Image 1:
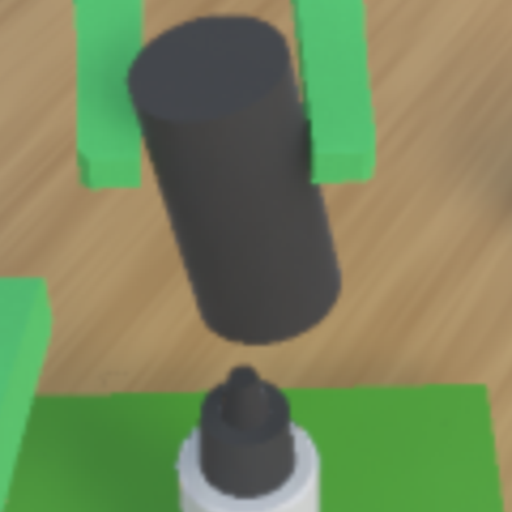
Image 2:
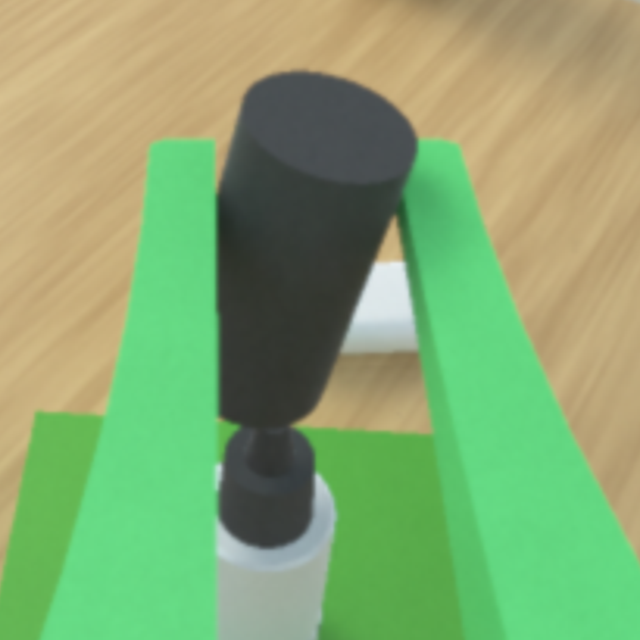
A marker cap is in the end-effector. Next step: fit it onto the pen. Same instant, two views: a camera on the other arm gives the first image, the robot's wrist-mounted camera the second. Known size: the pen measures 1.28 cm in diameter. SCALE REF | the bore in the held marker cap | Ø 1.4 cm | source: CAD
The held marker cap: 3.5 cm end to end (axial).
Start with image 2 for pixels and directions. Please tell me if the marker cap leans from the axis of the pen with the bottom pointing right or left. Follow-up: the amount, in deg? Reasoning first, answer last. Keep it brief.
Bottom at [248, 368]
30 mm back along its center line: [316, 165]
If it were straight, that would be at [265, 161]
The difference has a component of 51.2 px right
At about 10.1 px/mm, that's 51.2 / 10.1 = 5.1 mm
Its top leans asin(5.1 / 30) = 10° that way, so its bottom points left
=> left, 10 degrees
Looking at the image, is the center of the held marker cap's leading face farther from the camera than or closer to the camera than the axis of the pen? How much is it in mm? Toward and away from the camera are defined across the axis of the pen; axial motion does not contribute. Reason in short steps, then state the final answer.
Image 2: bottom at [248, 368], pen at [273, 421]
Image 1: bottom at [269, 291], pen at [243, 376]
Let g be the gap along the axis, d the offset away from image 2's camera, and s the offset to the right in image 2
s ≈ -3.4 mm
In image 2 it looks 5.5 mm out along the axis: 0.64 g + 0.77 d + 0.01 s = 5.5
In image 1 it looks 10.0 mm out along the axis: 0.66 g - 0.75 d + 0.07 s = 10.0
Solving: g = 12.2 mm, d = -2.9 mm
=> closer, 2.9 mm
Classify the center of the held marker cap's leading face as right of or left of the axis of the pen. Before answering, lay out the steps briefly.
Bottom at [248, 368], pen at [273, 421]
Gap along the axis ≈ 12.2 mm
Pushed straight on, it lands at [243, 437]
Its miss has a component of 28.5 px left
Scale that way ≈ 8.3 px/mm
Offset = 28.5 / 8.3 = 3.4 mm
=> left
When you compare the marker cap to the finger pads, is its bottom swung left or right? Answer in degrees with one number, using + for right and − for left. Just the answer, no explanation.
-12
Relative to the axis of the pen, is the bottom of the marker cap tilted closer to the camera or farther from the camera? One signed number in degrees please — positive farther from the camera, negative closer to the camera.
-1
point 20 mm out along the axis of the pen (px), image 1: [237, 261]
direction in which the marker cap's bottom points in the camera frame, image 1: [0.11, 0.69, 0.72]
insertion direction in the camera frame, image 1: [-0.06, 0.71, 0.70]
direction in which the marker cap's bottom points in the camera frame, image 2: [-0.21, 0.79, 0.58]
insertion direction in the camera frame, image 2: [-0.04, 0.80, 0.60]
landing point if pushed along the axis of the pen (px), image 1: [271, 359]
